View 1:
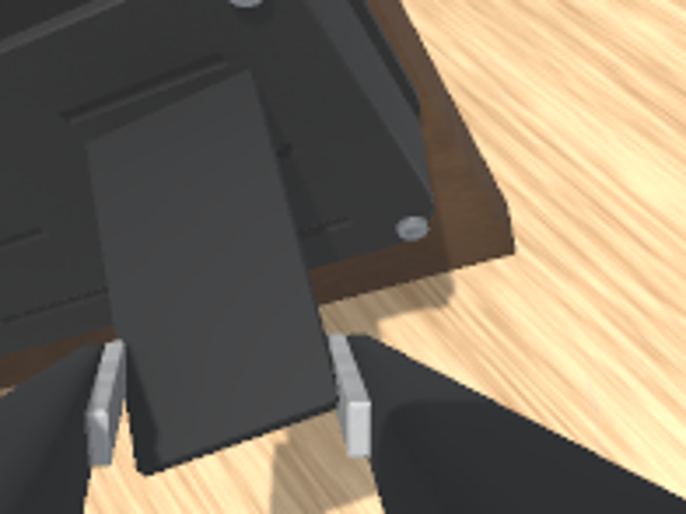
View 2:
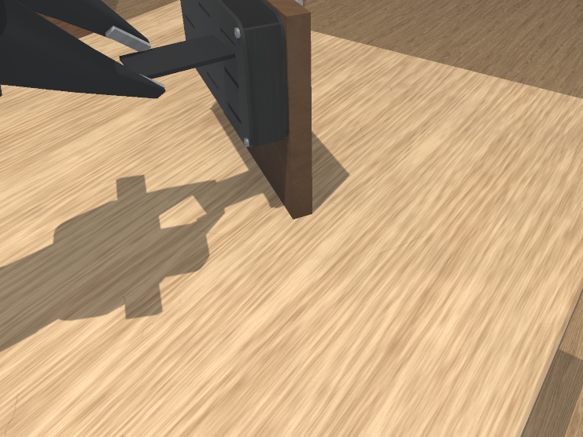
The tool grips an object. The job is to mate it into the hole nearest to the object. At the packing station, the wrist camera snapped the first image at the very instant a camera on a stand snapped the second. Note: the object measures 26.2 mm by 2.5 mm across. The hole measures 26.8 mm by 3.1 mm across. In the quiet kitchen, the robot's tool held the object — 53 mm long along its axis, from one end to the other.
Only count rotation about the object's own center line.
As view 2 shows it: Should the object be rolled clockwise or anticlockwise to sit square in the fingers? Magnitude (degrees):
Clockwise, 22°
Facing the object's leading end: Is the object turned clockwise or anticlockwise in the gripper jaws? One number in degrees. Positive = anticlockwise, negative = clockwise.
-22
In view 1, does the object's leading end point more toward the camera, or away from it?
Away
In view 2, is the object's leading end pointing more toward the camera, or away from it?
Away
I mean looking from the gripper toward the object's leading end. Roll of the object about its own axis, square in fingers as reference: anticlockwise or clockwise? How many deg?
Anticlockwise, 22°
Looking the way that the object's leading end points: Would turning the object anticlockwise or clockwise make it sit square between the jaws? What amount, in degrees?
Clockwise, 22°
